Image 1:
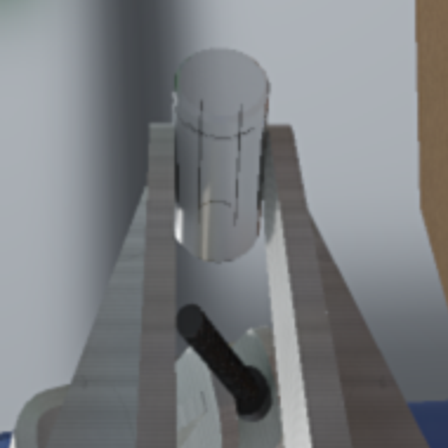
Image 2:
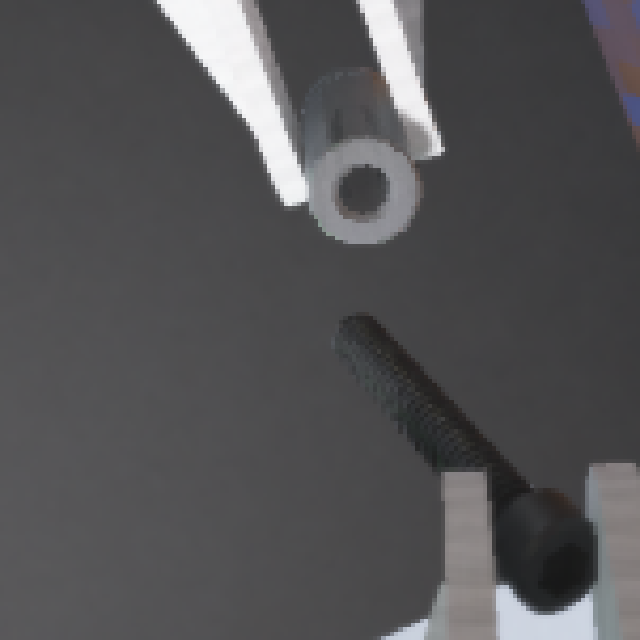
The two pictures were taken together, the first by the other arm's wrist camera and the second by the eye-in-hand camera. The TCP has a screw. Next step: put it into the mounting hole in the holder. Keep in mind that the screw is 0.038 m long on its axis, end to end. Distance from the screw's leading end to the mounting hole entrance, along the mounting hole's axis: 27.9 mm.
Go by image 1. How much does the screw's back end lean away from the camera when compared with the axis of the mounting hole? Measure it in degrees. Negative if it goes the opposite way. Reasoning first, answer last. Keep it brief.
Leading end at (189, 319)
30 mm back along its center line: (240, 383)
If it were straight, that would be at (187, 423)
The difference has a component of 37.5 px away from the camera
At about 6.2 px/mm, that's 37.5 / 6.2 = 6.0 mm
Its back end leans asin(6.0 / 30) = 12° that way, so its leading end points towards the camera
Final answer: 12

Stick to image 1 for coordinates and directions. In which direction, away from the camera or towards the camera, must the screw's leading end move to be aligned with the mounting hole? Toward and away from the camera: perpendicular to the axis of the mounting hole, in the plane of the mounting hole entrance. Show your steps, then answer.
Image 1: leading end at (189, 319), mounting hole at (216, 222)
Image 2: leading end at (354, 336), mounting hole at (364, 191)
Let g be the gap along the axis, d the offset away from image 1's camera, and s the offset to the right in image 1
s ≈ -3.7 mm
In image 1 it looks 13.9 mm out along the axis: 0.57 g - 0.82 d - 0.02 s = 13.9
In image 2 it looks 12.8 mm out along the axis: 0.34 g + 0.91 d - 0.22 s = 12.8
Solving: g = 28.1 mm, d = 2.7 mm
Final answer: towards

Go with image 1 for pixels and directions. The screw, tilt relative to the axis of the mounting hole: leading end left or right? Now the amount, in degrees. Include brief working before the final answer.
Leading end at (189, 319)
30 mm back along its center line: (240, 383)
If it were straight, that would be at (187, 423)
The difference has a component of 52.5 px right
At about 5.76 px/mm, that's 52.5 / 5.76 = 9.1 mm
Its back end leans asin(9.1 / 30) = 18° that way, so its leading end points left
Final answer: left, 18°

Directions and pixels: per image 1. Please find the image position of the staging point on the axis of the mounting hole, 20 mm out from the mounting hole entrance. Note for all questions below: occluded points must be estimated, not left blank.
(213, 307)

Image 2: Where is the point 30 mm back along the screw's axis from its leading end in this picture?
(510, 510)

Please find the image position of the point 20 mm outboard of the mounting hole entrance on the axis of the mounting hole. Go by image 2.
(375, 262)

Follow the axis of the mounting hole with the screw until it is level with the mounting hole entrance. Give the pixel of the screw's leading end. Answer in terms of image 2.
(342, 226)

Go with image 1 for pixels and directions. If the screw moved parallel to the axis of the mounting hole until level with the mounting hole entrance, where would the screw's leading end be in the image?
(191, 204)
